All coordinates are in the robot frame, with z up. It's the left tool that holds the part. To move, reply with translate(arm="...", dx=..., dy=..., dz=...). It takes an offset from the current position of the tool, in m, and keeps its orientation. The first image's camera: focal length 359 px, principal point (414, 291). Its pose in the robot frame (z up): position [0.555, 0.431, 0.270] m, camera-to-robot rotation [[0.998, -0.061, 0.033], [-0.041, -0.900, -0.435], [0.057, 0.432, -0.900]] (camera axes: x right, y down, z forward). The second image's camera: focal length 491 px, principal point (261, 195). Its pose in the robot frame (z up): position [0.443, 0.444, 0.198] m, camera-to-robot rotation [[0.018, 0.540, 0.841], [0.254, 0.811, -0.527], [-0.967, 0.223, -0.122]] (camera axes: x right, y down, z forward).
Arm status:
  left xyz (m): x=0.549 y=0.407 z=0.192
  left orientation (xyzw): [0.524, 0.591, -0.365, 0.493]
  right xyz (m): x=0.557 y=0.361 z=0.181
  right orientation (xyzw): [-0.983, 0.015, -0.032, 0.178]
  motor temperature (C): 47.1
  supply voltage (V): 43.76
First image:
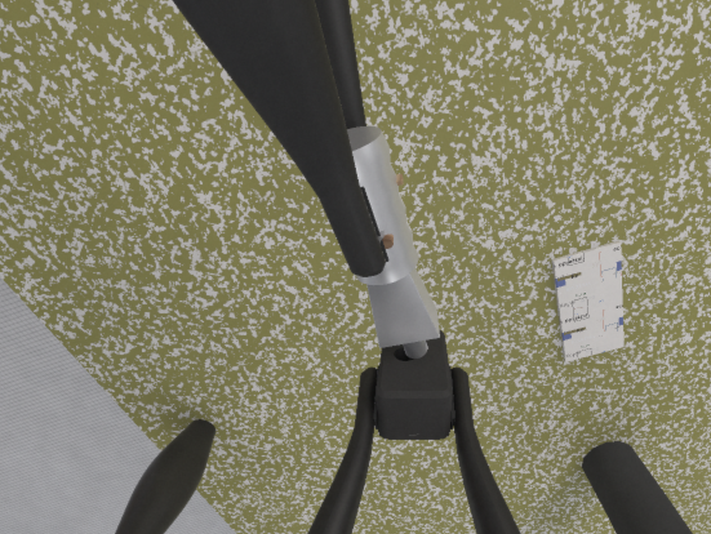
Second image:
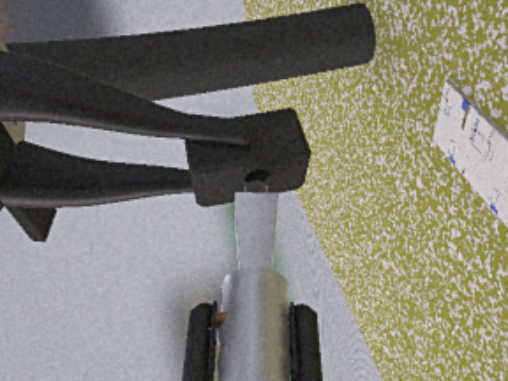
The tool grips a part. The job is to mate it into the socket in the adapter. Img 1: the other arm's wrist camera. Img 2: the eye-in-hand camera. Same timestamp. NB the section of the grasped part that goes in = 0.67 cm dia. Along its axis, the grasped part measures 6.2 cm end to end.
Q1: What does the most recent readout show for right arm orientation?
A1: [-0.983, 0.015, -0.032, 0.178]

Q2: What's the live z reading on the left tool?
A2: 0.192

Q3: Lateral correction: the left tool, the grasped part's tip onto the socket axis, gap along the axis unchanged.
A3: translate(arm="left", dx=-0.003, dy=0.000, dz=-0.001)
